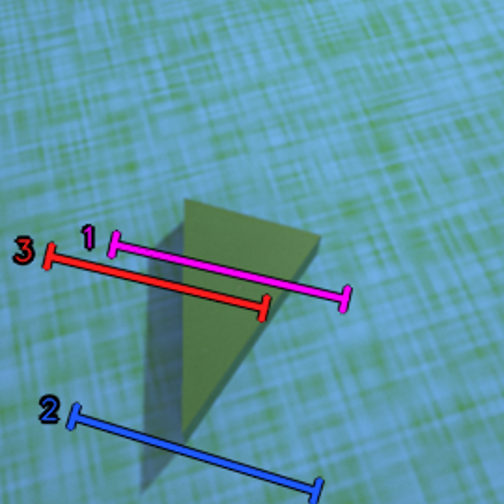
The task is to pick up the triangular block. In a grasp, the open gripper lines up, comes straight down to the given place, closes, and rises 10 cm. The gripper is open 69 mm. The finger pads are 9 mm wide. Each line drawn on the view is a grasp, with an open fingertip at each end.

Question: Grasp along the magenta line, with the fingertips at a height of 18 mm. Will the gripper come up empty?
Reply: Yes
